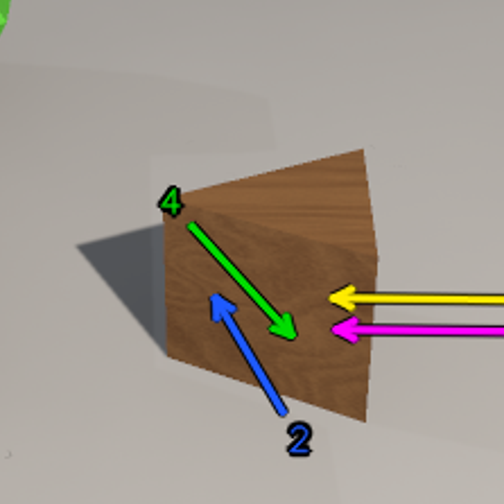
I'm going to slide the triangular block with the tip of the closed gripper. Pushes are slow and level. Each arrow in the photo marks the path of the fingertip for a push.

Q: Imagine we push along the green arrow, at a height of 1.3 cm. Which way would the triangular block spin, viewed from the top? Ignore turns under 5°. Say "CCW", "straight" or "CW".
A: CCW
